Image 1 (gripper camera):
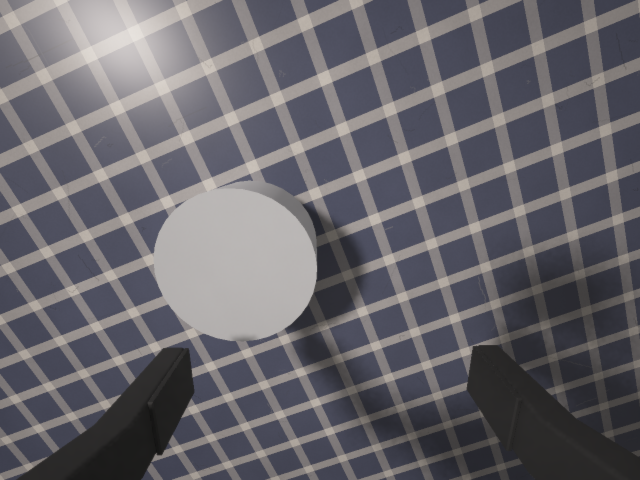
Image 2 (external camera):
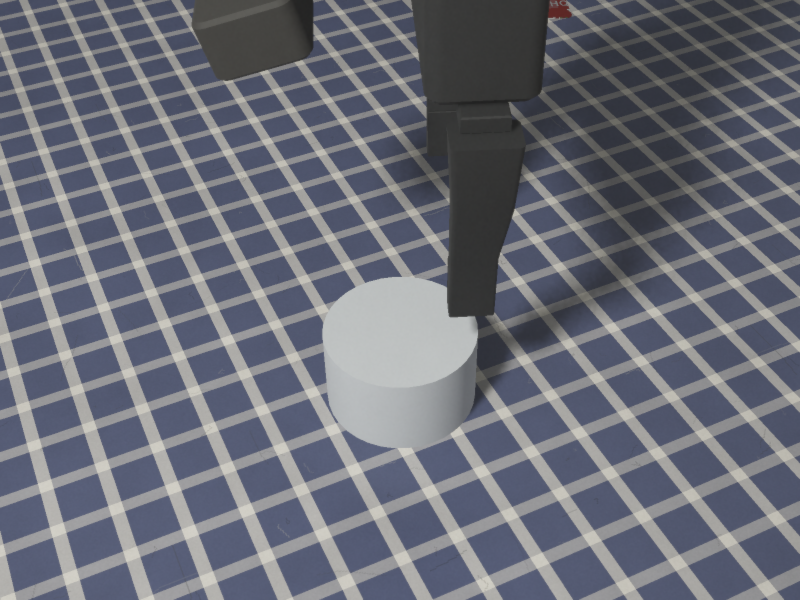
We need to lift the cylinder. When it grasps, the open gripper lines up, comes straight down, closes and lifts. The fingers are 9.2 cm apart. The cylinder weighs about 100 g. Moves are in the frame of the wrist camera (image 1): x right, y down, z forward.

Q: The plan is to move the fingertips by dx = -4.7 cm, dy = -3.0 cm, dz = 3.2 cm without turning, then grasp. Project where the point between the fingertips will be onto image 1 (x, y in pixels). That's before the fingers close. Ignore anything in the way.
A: (221, 268)

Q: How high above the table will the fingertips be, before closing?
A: 2.1 cm

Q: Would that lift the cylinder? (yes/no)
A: yes
